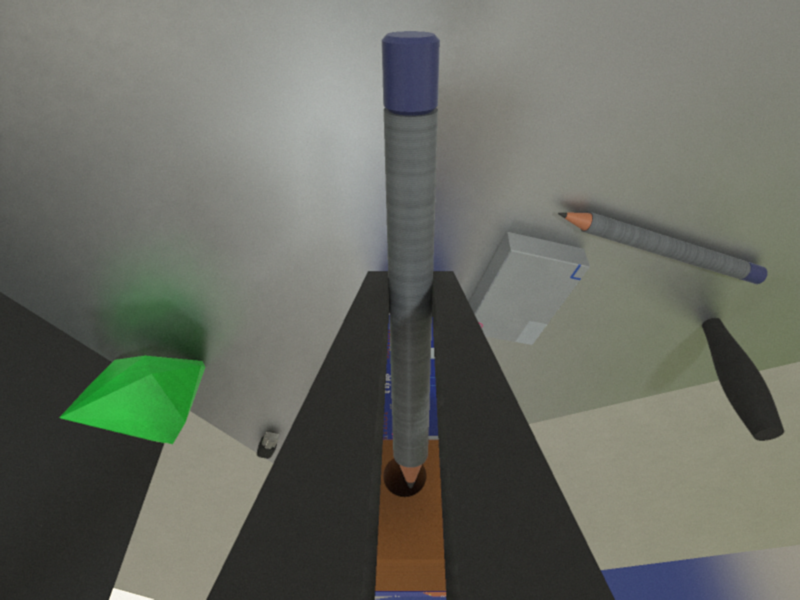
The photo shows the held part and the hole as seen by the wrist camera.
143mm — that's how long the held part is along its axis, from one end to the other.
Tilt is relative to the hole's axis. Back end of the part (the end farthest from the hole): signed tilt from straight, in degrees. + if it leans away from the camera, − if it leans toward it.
13°
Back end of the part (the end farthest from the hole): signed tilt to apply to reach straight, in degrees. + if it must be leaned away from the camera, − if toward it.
-13°
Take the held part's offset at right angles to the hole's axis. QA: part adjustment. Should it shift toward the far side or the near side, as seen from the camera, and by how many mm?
Far side, 11.7 mm
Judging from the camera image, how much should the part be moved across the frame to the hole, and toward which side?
2.1 mm toward the left
